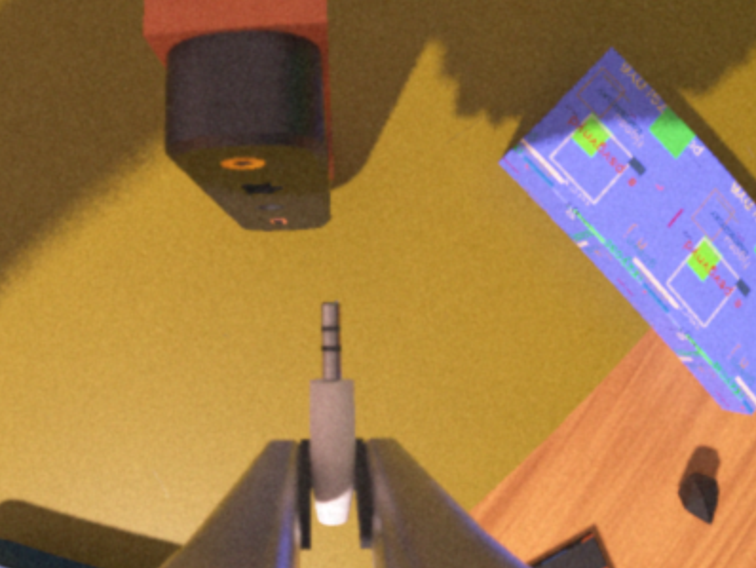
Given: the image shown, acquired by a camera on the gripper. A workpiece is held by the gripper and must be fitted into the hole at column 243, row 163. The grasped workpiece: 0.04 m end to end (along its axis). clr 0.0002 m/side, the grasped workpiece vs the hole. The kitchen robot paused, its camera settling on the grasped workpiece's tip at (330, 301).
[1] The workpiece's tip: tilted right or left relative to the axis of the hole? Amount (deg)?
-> right, 1°
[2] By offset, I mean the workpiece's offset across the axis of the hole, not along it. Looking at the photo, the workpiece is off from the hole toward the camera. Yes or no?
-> Yes
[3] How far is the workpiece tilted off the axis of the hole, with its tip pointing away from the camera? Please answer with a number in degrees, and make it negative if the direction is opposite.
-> -2
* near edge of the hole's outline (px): (242, 161)
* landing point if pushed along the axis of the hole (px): (324, 148)
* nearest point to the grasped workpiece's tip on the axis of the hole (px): (246, 305)
